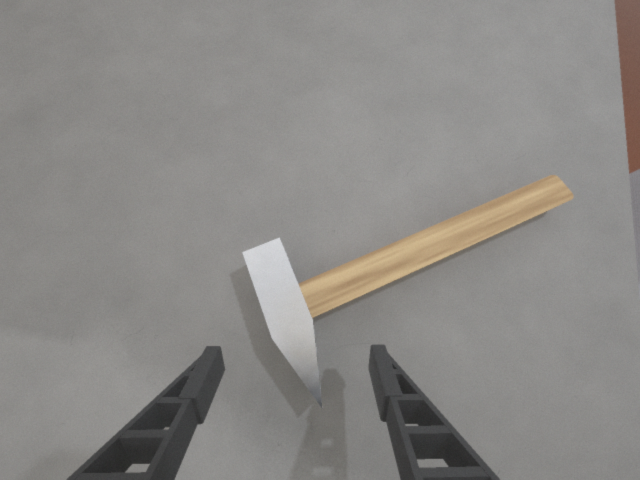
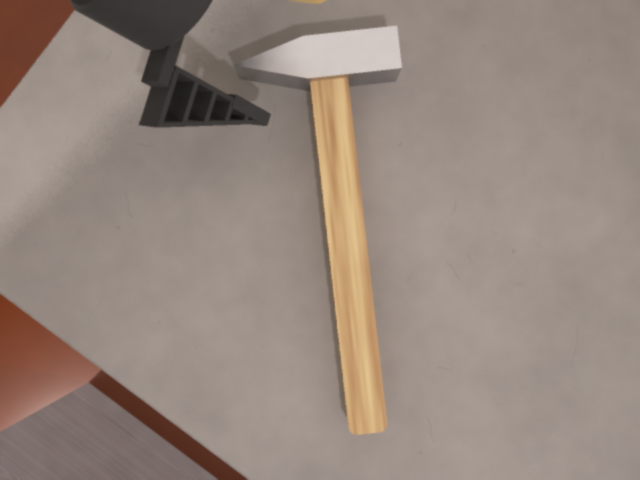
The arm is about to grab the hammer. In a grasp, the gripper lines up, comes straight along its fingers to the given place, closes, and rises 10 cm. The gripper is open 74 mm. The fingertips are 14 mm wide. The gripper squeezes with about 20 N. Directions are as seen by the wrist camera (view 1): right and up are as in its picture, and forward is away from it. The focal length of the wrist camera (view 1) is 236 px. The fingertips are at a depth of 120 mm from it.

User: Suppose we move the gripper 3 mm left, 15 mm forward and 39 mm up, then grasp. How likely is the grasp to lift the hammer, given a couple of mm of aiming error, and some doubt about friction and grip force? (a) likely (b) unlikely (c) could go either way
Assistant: b
